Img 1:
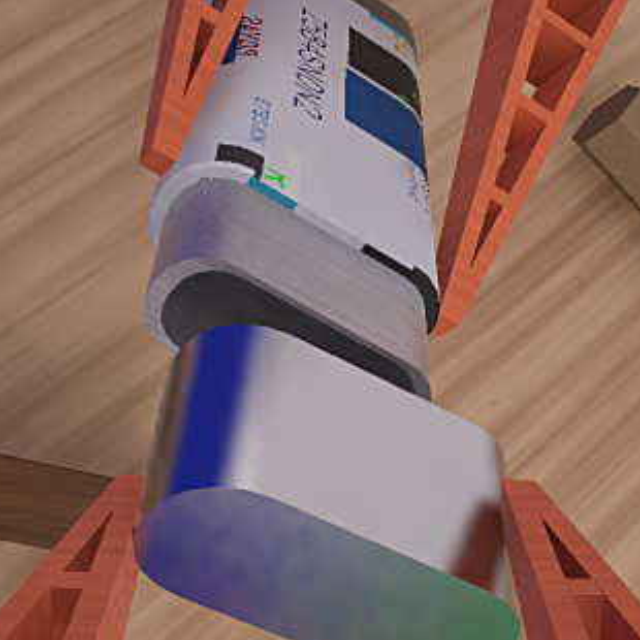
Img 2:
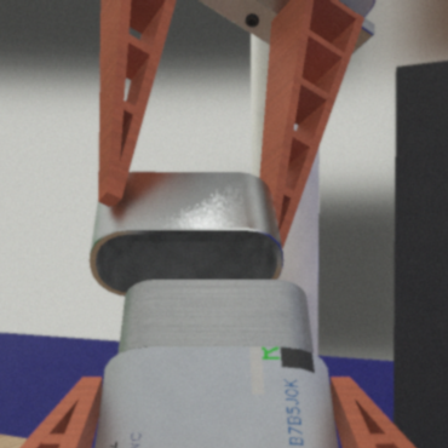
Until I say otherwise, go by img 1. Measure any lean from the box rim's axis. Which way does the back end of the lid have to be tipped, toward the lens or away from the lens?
Toward the lens

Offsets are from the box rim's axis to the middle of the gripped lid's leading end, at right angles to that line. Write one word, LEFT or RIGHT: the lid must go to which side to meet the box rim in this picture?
LEFT

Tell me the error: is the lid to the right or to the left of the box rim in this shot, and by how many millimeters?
To the right, 6.5 millimeters

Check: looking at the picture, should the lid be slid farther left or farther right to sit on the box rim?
Farther left

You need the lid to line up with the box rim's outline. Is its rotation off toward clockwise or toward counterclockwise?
It's off toward counterclockwise.

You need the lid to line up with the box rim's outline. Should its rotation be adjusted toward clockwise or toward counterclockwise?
It should be adjusted toward clockwise.

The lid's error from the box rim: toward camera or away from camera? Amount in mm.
Away from camera, 2.0 mm.

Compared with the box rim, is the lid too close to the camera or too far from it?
Too far

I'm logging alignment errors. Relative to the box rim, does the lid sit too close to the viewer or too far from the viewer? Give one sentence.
It sits too far from the viewer.

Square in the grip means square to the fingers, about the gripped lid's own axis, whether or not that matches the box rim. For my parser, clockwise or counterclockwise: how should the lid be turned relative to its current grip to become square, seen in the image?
counterclockwise

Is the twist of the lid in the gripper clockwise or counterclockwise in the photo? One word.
clockwise
